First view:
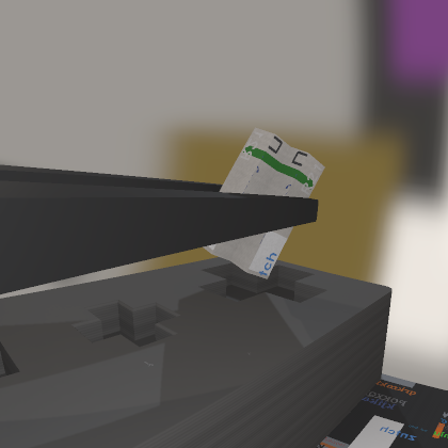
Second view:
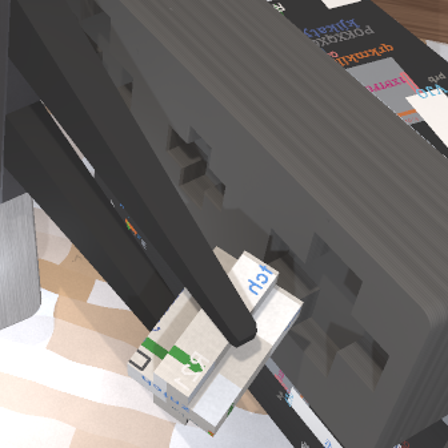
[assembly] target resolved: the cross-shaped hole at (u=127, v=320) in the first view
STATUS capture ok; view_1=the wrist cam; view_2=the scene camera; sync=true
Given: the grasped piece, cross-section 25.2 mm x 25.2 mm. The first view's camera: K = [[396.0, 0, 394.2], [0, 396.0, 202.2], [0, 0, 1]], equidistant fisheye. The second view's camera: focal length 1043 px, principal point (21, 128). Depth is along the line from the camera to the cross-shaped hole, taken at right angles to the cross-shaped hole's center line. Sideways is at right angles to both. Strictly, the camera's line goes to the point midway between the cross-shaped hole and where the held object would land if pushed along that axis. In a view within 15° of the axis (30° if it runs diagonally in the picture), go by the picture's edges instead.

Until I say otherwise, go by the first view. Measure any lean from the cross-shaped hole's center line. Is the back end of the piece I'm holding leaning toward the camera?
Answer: No.
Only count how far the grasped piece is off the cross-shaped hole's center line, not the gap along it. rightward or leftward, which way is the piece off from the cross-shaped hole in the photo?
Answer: rightward
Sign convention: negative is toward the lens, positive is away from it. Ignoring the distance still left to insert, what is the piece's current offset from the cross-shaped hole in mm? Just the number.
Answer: 27.3
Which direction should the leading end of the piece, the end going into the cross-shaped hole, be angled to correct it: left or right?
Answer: right
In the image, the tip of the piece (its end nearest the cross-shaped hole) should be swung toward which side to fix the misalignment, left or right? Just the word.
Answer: right
